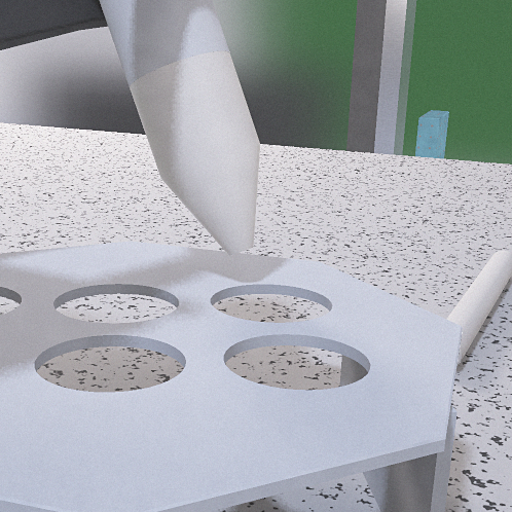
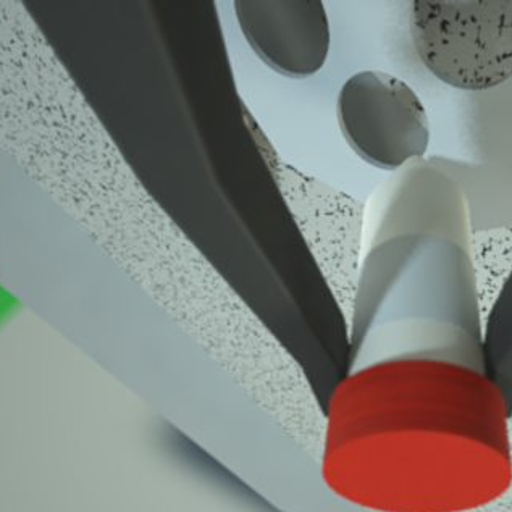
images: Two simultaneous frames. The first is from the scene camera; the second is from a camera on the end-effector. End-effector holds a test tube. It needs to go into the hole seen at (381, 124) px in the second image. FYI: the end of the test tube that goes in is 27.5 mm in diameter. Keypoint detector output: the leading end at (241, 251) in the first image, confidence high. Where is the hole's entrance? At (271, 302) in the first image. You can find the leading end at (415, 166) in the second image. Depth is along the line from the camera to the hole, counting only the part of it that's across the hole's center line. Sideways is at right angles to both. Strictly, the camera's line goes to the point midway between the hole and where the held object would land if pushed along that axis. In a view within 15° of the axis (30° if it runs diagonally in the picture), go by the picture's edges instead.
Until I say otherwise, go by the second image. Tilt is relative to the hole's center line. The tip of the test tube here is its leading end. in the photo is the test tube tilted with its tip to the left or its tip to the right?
left
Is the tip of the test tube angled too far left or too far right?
Too far left
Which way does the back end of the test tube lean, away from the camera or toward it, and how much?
Toward the camera, 18 degrees.
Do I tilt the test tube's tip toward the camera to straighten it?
Yes.
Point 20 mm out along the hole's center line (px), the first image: (274, 224)
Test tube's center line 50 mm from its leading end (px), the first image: (179, 68)
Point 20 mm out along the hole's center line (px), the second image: (351, 164)
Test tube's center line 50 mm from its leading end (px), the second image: (415, 284)
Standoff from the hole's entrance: 9.4 mm
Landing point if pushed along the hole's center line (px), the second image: (428, 147)
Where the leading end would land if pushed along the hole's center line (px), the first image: (240, 285)
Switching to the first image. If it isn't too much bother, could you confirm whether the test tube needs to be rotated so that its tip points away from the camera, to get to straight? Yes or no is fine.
Yes
